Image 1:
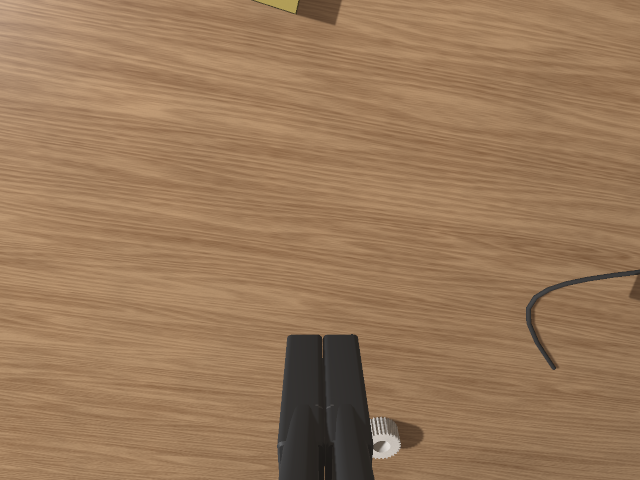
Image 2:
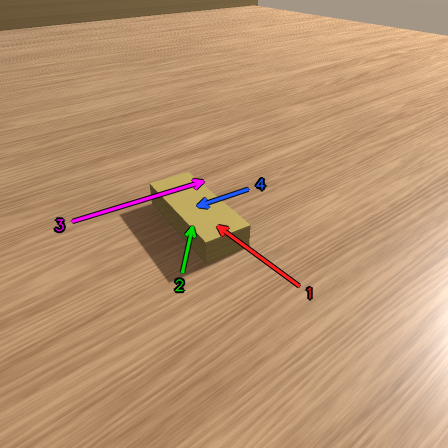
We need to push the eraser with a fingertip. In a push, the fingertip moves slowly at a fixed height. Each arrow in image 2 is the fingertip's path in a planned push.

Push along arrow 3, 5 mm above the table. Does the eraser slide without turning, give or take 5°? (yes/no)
no
